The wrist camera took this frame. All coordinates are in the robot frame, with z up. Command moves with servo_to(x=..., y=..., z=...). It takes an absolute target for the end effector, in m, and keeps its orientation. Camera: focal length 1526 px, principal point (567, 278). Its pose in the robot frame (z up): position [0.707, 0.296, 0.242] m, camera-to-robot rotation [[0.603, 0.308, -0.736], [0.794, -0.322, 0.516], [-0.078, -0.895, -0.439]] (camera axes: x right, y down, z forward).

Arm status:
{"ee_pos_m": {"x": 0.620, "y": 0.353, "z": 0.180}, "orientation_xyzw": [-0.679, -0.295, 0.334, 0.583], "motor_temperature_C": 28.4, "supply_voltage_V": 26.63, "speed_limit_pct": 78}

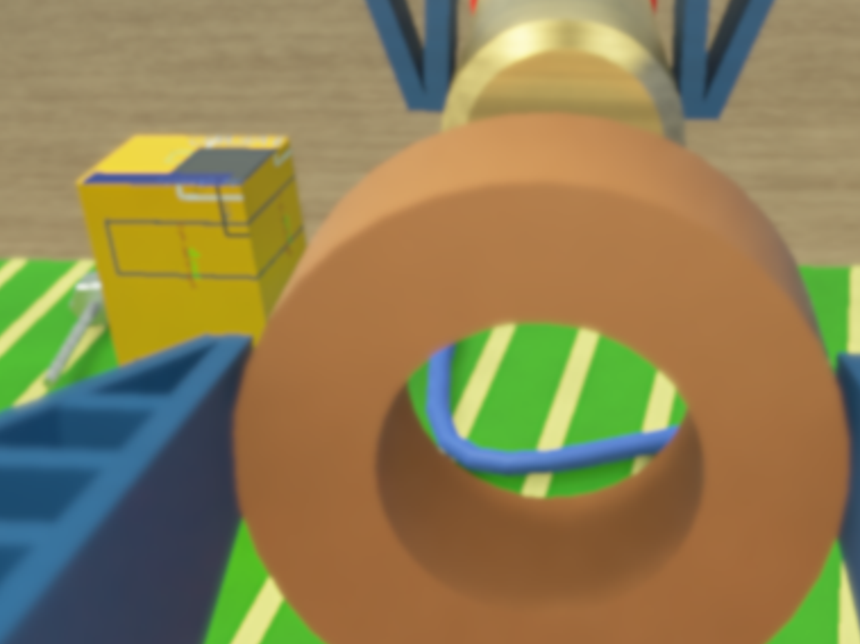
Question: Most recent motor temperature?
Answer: 28.4 C

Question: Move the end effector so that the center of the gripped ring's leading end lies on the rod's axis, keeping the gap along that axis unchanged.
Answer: servo_to(x=0.620, y=0.356, z=0.198)
